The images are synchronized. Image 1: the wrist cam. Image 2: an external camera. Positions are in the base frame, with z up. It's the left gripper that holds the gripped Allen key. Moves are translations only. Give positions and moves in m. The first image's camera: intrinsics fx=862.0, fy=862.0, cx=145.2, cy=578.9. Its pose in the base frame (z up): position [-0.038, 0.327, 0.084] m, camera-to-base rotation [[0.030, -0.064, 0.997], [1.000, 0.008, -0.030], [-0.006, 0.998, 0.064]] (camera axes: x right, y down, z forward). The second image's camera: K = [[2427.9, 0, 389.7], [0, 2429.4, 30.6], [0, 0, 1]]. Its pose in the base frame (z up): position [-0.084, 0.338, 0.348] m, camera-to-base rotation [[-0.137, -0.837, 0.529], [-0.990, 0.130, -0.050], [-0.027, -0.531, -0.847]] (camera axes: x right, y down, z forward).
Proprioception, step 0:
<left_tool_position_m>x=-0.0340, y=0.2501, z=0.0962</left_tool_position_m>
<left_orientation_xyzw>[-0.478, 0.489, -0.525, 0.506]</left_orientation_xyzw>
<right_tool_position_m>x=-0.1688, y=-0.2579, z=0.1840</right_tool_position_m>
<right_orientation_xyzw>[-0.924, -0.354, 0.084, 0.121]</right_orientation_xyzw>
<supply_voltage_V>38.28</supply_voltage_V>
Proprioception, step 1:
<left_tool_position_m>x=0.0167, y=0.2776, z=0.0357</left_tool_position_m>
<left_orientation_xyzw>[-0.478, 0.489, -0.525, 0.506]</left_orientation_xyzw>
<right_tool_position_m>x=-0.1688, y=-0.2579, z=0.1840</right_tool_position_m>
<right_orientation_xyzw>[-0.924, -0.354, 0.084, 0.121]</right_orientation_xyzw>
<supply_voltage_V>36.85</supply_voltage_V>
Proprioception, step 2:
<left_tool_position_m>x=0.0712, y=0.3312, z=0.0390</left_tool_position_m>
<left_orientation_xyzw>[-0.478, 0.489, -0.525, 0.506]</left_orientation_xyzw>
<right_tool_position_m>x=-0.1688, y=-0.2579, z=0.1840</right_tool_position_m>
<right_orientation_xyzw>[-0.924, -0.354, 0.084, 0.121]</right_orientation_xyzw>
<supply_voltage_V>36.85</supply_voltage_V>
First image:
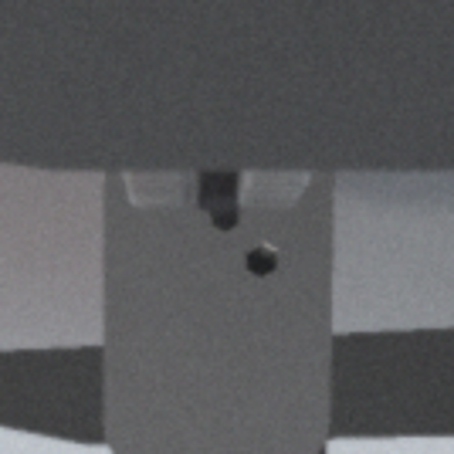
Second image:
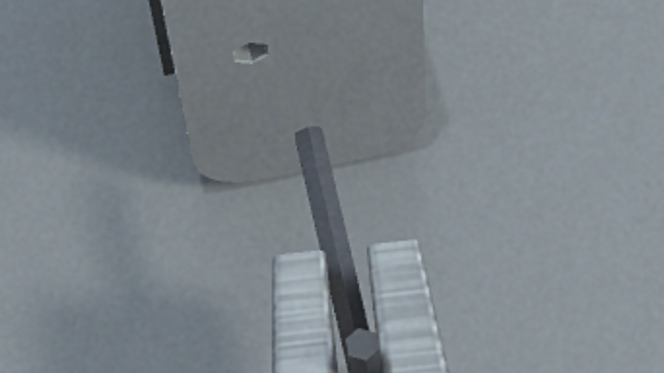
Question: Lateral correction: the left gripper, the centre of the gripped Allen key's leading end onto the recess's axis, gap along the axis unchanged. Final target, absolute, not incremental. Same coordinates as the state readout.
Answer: x=0.0707, y=0.3369, z=0.0411
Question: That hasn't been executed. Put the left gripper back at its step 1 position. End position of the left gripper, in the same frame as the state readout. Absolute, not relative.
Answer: x=0.0167, y=0.2776, z=0.0357
